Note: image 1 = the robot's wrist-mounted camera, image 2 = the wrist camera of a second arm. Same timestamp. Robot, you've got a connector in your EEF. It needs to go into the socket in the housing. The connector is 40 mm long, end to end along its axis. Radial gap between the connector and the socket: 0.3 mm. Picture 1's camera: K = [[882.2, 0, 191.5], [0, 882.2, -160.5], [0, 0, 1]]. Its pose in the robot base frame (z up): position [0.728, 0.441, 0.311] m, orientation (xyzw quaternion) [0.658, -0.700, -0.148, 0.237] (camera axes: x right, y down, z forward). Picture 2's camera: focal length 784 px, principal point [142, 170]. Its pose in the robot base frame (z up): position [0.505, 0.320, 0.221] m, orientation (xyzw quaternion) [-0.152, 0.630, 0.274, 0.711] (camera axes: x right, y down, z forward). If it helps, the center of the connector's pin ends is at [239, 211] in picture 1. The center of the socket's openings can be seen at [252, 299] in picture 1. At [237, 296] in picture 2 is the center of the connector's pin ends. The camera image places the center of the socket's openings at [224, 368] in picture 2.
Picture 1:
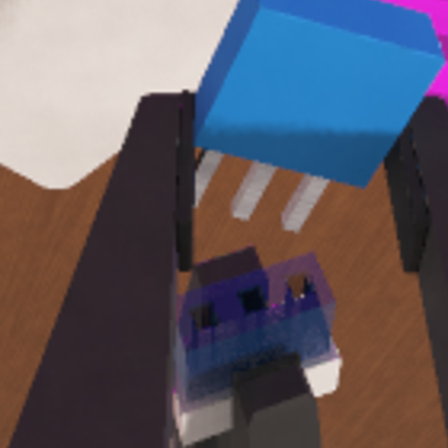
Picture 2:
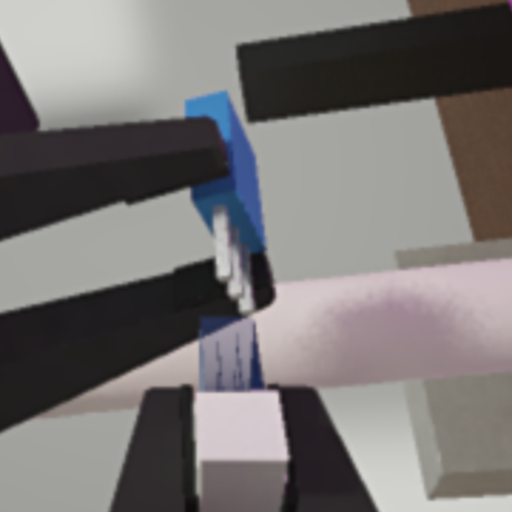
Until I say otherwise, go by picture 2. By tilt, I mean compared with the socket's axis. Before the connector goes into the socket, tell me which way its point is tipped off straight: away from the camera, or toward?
Away
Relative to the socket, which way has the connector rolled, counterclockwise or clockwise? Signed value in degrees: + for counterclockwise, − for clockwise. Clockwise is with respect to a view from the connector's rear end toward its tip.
-19.1
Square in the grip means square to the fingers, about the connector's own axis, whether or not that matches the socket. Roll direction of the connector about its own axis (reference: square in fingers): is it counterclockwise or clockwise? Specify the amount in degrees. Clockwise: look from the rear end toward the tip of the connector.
Counterclockwise, 1.0°
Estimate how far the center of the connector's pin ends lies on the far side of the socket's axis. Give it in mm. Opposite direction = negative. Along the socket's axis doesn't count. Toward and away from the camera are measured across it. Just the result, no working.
1
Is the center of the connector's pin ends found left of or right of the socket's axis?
Right
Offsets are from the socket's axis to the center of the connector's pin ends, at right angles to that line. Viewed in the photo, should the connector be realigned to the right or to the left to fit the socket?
Left
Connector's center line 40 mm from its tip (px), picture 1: [349, 11]
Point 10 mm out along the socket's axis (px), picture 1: [254, 264]
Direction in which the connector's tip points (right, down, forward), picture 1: [-0.32, 0.83, 0.46]
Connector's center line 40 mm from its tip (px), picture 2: [221, 128]
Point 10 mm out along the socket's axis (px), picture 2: [220, 325]
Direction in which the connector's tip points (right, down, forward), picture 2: [0.02, 0.82, -0.57]
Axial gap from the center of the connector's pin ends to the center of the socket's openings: 18 mm
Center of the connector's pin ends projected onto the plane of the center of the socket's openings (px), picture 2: [246, 372]
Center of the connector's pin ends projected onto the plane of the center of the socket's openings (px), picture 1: [237, 279]
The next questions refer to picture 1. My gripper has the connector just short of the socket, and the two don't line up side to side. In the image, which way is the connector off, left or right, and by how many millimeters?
Left, 2 mm
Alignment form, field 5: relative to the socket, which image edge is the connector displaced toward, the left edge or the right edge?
Left edge
